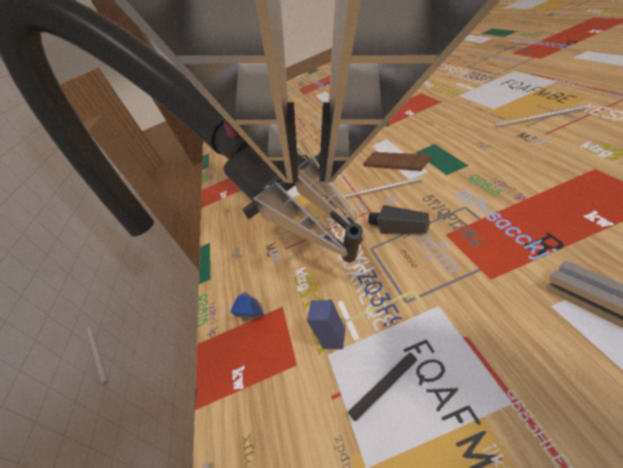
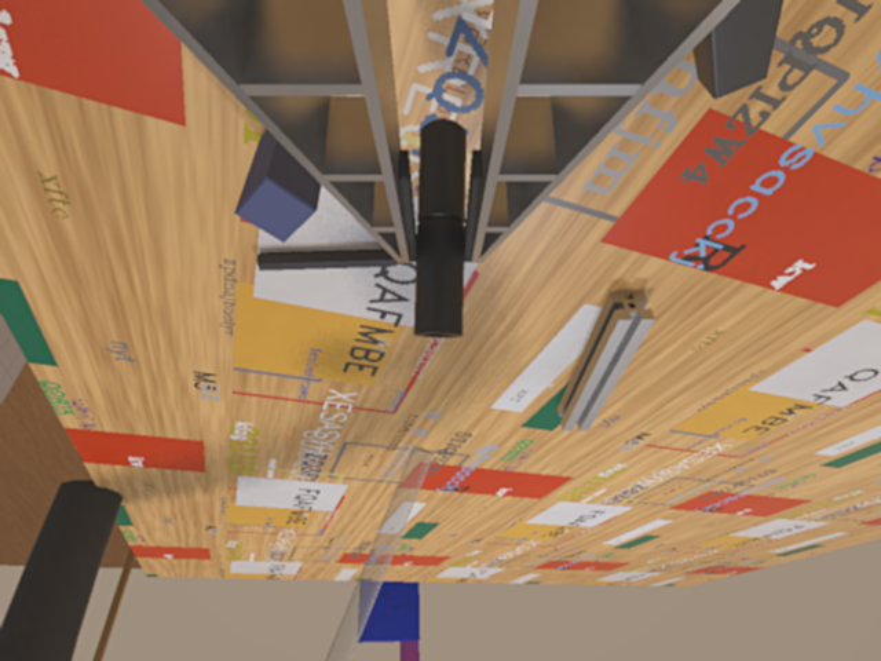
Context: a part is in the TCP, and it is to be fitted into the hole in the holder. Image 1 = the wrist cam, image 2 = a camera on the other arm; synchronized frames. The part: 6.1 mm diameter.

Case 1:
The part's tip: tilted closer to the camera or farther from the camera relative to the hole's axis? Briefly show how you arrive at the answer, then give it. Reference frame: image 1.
Tip at [354, 216]
50 mm back along its center line: [337, 198]
If it were straight, that would be at [362, 175]
The difference has a component of 23.5 px closer to the camera
At about 1.62 px/mm, that's 23.5 / 1.62 = 14.5 mm
Its rear end leans asin(14.5 / 50) = 17° that way, so its tip points farther from the camera
Final answer: farther

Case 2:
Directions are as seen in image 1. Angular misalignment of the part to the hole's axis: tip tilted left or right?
right

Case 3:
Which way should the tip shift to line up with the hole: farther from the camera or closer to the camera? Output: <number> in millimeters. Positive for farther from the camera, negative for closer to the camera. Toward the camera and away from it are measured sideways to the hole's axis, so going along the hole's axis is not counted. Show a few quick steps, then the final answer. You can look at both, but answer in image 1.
Image 1: tip at [354, 216], hole at [353, 230]
Image 2: tip at [423, 450], hole at [438, 335]
Let g be the gap along the axis, d the offset away from image 1's camera, and s the offset to the right in image 1
s ≈ -1.2 mm
In image 1 it looks 9.8 mm out along the axis: 0.4 g + 0.91 d + 0.01 s = 9.8
In image 2 it looks 31.0 mm out along the axis: 0.99 g - 0.06 d + 0.08 s = 31.0
Solving: g = 31.2 mm, d = -2.9 mm
Final answer: +2.9
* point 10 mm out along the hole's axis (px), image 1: [355, 225]
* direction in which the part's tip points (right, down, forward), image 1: [0.31, 0.14, 0.94]
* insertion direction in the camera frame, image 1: [0.04, 0.39, 0.92]
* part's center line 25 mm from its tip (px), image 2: [387, 539]
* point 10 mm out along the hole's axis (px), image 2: [437, 371]
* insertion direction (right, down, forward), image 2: [0.02, -0.99, 0.11]
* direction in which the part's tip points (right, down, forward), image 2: [0.38, -0.92, 0.10]
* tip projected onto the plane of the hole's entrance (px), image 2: [426, 335]
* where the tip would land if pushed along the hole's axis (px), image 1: [351, 233]

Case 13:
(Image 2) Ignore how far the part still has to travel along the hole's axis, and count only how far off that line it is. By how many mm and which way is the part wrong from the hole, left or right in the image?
3.2 mm left

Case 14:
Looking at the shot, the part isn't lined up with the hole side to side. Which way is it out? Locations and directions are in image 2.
Left
